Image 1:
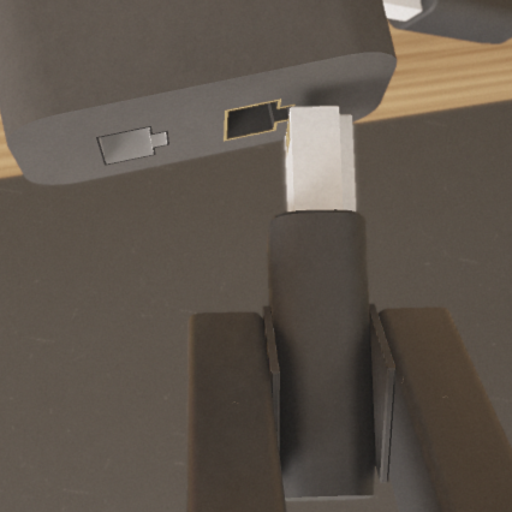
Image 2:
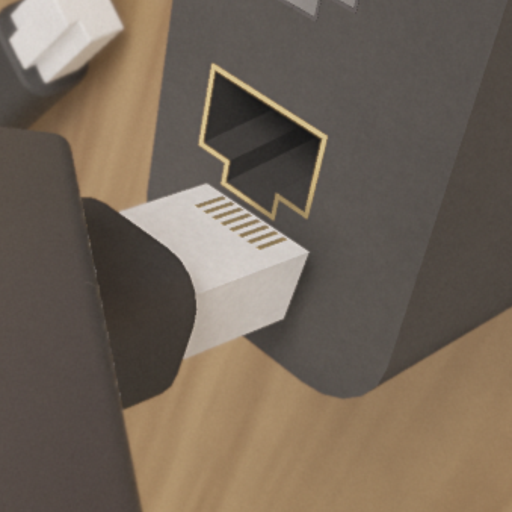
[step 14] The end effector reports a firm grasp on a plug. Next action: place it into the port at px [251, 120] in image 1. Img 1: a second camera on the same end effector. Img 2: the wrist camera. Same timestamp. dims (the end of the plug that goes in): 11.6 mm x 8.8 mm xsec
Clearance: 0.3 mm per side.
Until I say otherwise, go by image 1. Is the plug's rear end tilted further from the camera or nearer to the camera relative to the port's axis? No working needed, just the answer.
nearer

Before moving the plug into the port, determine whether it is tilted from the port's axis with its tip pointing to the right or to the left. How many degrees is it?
right, 10°

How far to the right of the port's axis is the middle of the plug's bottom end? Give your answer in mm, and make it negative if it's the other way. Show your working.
Tip at (311, 121), port at (251, 120)
Gap along the axis ≈ 2.9 mm
Pushed straight in, it lands at (306, 101)
Its miss has a component of 58.0 px to the right
Scale that way ≈ 7.03 px/mm
Offset = 58.0 / 7.03 = 8.3 mm
Answer: 8.3

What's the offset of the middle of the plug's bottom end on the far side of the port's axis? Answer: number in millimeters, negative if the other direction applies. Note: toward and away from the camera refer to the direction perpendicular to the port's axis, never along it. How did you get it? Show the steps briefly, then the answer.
Image 1: tip at (311, 121), port at (251, 120)
Image 2: tip at (246, 249), port at (259, 140)
Let g be the gap along the axis, d the offset away from image 1's camera, and s the offset to the right in image 1
s ≈ 8.3 mm
In image 1 it looks 2.0 mm out along the axis: 0.95 g + 0.31 d - 0.01 s = 2.0
In image 2 it looks 7.8 mm across the axis (down is positive): -0.63 d + 0.78 s = 7.8
Solving: g = 2.9 mm, d = -2.1 mm
Answer: -2.1
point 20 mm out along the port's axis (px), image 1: (281, 254)
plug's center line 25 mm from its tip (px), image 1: (317, 295)
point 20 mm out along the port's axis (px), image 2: (72, 231)
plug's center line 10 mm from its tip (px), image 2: (165, 279)
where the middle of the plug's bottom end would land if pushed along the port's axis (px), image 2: (271, 236)
